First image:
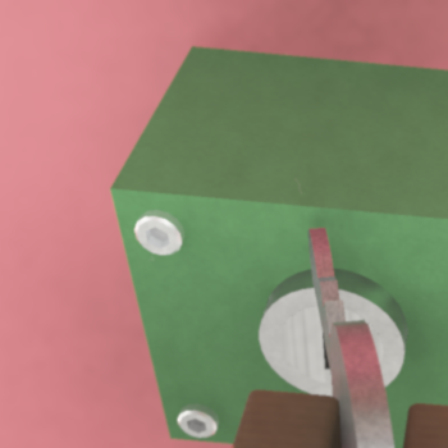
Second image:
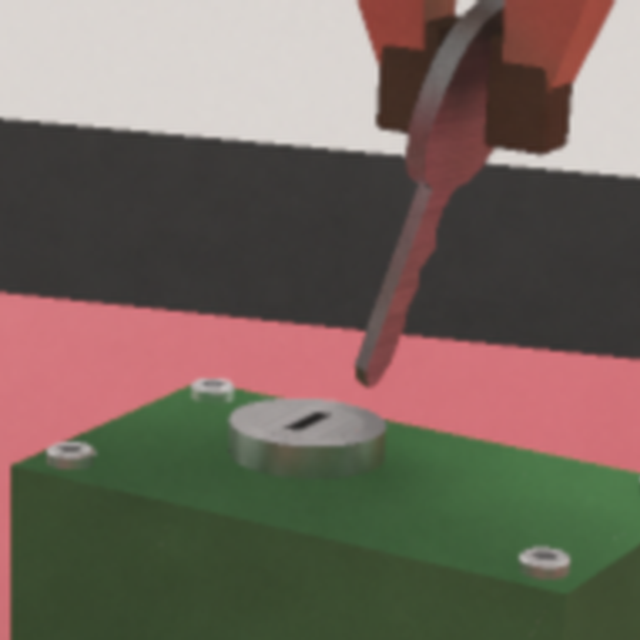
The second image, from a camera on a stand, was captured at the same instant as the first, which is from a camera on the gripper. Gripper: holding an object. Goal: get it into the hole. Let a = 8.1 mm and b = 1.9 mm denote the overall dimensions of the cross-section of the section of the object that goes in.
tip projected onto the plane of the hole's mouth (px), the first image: (316, 237)

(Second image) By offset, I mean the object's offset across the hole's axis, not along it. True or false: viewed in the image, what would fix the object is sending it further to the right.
False

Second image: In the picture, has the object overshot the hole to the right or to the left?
It has overshot to the right.
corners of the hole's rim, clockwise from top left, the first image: (321, 321), (339, 323), (341, 370), (324, 368)
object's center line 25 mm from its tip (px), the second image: (431, 207)
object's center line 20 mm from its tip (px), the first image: (336, 334)
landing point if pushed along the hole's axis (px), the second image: (366, 387)

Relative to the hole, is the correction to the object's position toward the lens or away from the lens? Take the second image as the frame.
Toward the lens

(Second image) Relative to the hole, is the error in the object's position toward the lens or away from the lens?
Away from the lens

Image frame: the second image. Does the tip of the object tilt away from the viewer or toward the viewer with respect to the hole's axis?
away
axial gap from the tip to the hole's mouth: 0.5 mm
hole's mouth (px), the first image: (331, 346)
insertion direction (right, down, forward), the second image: [-0.04, 0.89, 0.45]
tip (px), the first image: (316, 239)
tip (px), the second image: (366, 383)

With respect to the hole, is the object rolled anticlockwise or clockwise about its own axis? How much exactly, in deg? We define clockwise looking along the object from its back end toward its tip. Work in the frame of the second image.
0°
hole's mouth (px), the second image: (308, 421)

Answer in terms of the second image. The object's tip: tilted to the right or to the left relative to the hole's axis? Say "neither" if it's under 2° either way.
left

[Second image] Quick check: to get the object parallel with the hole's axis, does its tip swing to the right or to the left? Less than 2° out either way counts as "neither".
right
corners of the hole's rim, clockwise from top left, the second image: (283, 428), (316, 411), (332, 415), (299, 431)

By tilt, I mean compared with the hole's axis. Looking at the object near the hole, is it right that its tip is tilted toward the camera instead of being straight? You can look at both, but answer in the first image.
No
